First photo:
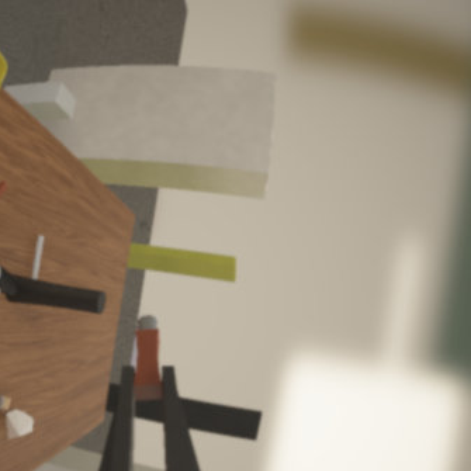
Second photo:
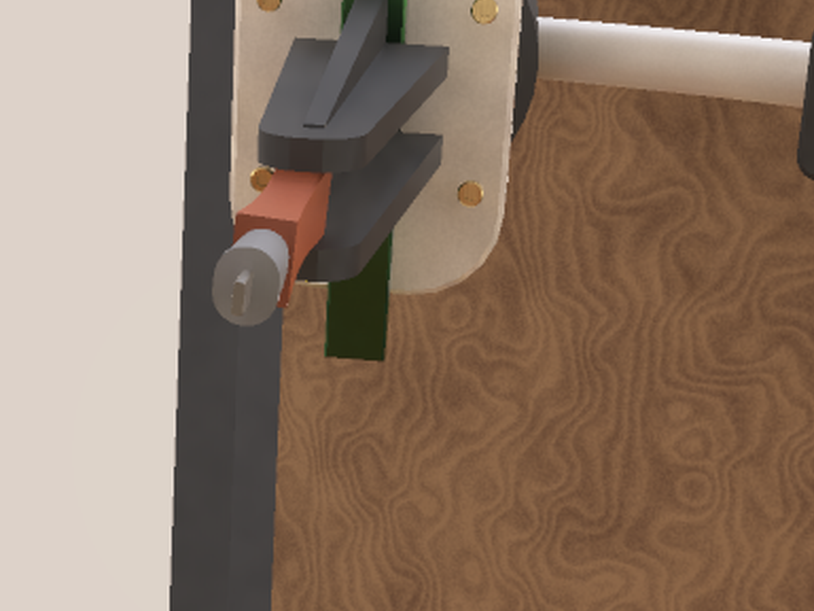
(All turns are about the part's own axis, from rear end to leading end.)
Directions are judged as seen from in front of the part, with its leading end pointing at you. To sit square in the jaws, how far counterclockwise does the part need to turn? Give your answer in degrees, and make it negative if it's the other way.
5
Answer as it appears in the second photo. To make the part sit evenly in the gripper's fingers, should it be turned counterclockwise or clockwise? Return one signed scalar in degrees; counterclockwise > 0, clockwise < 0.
5
